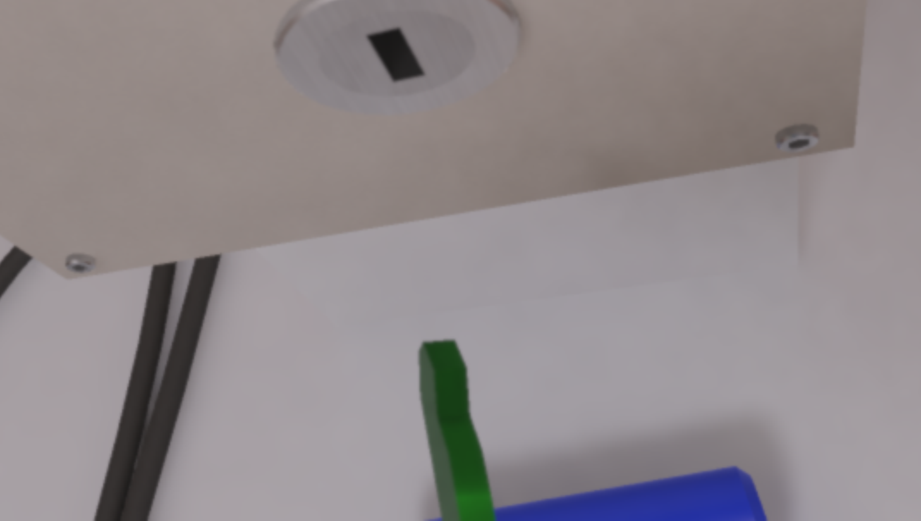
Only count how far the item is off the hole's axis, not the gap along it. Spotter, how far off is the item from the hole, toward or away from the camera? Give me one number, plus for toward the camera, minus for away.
-4.7 mm
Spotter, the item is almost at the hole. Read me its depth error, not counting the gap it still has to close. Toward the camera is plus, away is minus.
-4.7 mm
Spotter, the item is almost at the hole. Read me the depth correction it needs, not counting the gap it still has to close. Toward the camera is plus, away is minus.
+4.7 mm
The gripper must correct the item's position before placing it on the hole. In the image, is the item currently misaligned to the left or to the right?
To the right
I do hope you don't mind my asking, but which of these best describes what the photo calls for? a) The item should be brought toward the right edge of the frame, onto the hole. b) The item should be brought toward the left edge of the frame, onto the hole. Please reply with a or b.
b
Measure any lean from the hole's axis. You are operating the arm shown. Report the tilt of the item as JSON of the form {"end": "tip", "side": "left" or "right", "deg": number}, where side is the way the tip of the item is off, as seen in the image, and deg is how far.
{"end": "tip", "side": "left", "deg": 5.2}
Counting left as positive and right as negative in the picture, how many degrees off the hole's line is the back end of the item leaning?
-5.2°
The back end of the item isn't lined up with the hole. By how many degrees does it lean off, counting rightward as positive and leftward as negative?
+5.2°
